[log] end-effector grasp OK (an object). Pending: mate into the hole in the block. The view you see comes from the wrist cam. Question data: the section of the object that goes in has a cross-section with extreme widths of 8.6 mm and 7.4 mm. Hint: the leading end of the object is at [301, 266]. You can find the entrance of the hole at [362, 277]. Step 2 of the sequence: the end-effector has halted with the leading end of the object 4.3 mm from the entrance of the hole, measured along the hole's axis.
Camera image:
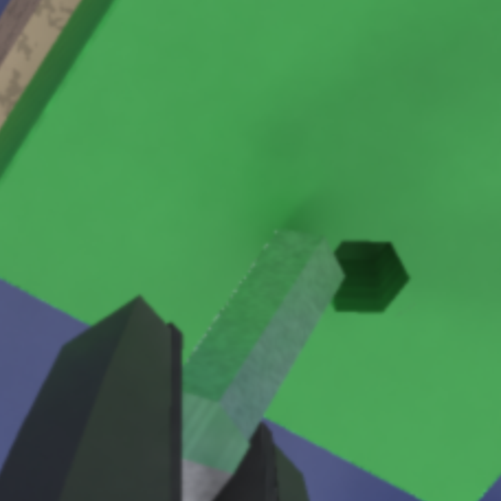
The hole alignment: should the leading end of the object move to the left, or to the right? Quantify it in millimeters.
5.6 mm right
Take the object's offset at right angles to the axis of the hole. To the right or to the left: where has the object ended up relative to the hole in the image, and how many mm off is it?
To the left, 5.6 mm
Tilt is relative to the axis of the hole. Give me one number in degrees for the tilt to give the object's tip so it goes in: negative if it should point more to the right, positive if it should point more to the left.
+17°
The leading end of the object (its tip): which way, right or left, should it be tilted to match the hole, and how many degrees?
Left, 17°
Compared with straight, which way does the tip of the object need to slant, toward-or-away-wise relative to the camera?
Toward the camera
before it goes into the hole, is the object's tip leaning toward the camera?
no
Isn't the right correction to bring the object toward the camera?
No
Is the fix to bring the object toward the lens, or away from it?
Away from the lens, 4.6 mm.
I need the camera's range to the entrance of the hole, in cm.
17.6 cm
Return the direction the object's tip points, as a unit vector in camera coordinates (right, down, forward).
[0.31, -0.47, 0.82]
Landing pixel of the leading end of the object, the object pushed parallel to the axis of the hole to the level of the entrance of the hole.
[298, 243]
